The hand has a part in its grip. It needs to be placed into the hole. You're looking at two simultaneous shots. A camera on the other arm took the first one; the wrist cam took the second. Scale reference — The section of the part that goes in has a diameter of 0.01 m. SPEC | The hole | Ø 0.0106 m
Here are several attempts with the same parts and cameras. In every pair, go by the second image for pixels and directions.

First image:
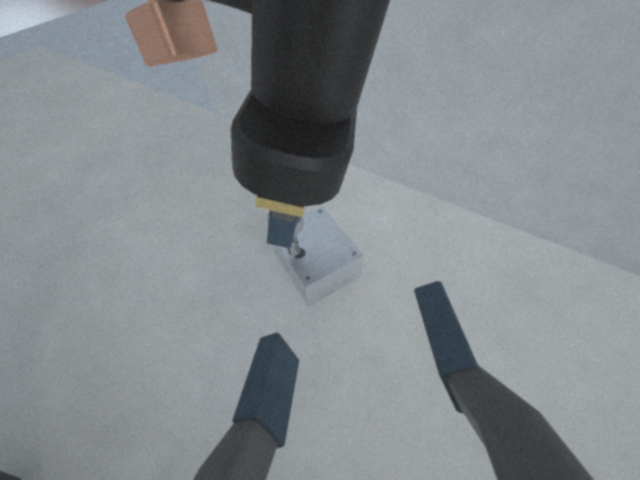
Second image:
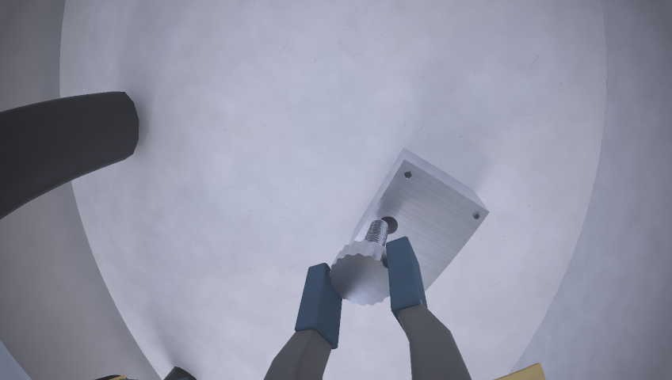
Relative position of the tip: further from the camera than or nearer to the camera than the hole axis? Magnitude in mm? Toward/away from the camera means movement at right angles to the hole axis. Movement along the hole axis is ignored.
Nearer, 1 mm
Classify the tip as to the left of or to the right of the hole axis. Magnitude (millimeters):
Left, 4 mm
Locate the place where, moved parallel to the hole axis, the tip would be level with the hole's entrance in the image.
(380,221)
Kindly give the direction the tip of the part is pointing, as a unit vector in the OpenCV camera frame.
[0.29, -0.31, 0.91]

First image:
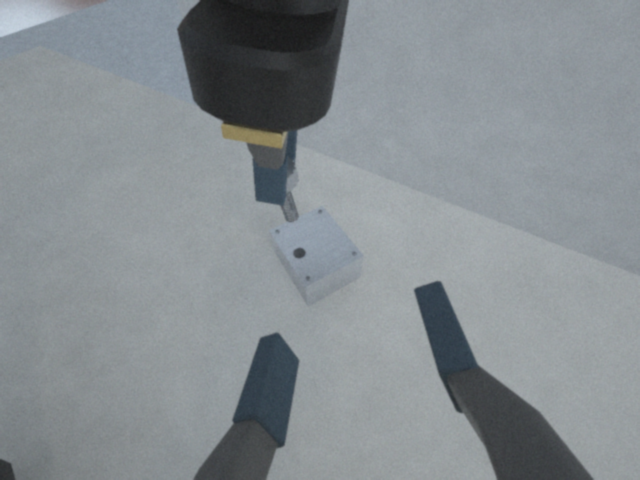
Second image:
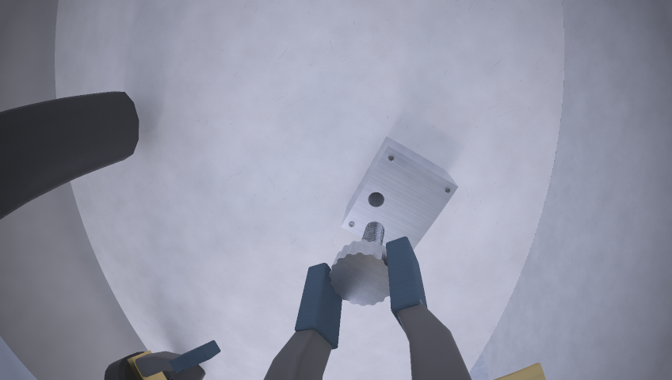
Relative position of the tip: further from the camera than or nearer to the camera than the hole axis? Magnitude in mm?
Nearer, 2 mm
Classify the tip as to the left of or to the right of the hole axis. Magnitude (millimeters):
0 mm
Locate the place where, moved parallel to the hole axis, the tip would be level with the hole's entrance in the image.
(376,197)
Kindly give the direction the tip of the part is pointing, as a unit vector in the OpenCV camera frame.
[0.24, -0.28, 0.93]

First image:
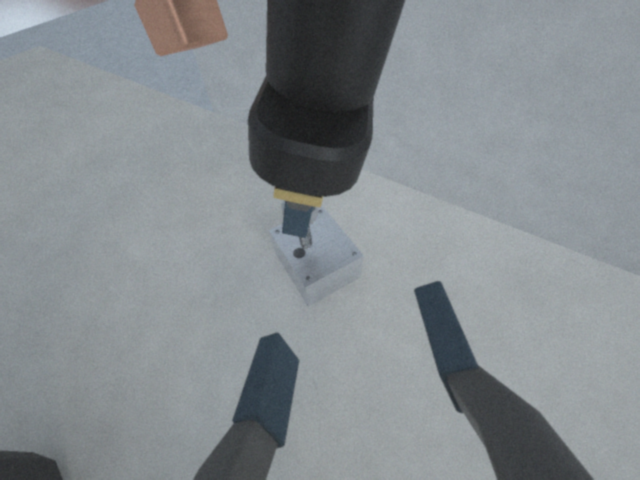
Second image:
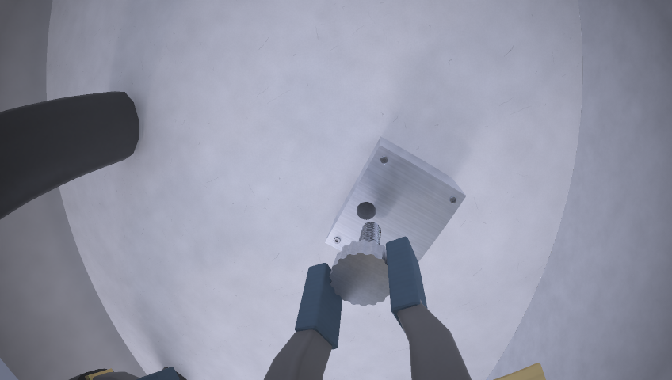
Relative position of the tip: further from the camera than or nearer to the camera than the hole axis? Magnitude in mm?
Further, 5 mm
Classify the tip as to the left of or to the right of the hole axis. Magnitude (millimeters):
Right, 4 mm
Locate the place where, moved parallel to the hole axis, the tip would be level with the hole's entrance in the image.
(372,220)
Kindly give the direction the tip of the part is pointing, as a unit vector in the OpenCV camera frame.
[0.19, -0.28, 0.94]

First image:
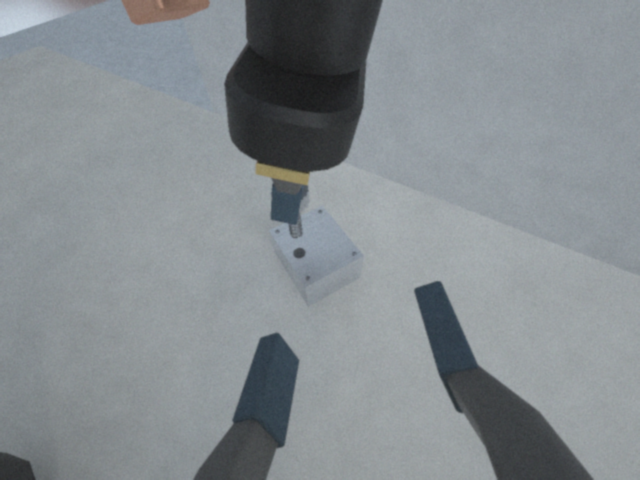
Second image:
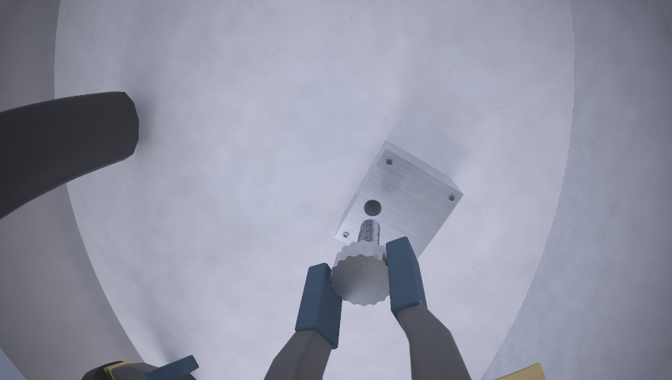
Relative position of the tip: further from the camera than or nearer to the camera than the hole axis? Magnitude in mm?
0 mm
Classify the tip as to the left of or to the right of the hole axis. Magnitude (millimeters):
0 mm
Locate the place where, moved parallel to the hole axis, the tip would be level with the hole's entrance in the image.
(372,208)
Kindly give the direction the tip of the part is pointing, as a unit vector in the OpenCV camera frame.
[0.17, -0.32, 0.93]
